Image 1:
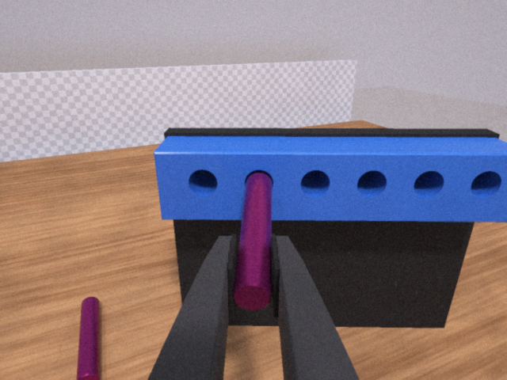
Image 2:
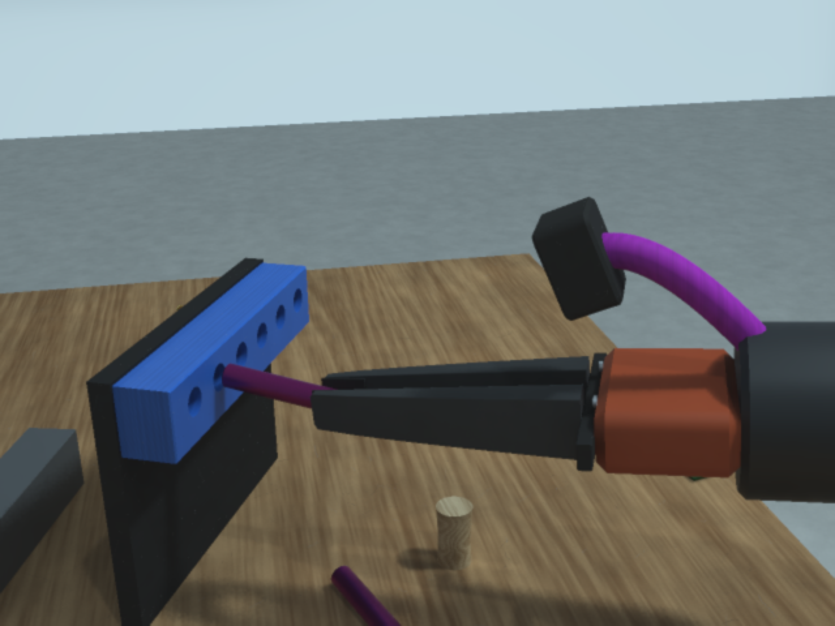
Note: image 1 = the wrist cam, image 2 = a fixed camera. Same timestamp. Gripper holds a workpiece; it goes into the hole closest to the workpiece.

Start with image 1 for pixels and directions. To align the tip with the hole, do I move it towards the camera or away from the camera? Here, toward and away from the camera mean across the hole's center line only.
Away
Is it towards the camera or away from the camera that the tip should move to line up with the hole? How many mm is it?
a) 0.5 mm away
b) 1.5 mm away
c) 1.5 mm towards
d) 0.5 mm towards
b
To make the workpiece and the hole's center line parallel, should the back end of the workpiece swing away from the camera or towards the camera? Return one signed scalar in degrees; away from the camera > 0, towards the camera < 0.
-8
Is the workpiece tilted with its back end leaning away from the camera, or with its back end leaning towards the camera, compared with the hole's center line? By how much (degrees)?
Away, 8°
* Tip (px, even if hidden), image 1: (259, 183)
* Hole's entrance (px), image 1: (258, 183)
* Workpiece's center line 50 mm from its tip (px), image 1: (254, 264)
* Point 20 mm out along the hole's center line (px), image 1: (258, 203)
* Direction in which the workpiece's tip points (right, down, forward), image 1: [0.05, -0.53, 0.85]
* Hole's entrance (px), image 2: (219, 377)
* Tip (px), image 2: (226, 374)
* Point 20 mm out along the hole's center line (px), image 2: (260, 381)
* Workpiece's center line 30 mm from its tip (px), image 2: (288, 390)
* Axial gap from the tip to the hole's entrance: 3.6 mm
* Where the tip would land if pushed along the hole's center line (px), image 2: (219, 374)
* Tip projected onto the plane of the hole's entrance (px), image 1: (259, 180)
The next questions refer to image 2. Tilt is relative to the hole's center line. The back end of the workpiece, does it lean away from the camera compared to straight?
Yes
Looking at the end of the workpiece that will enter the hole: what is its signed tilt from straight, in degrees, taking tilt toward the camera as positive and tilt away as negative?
2°
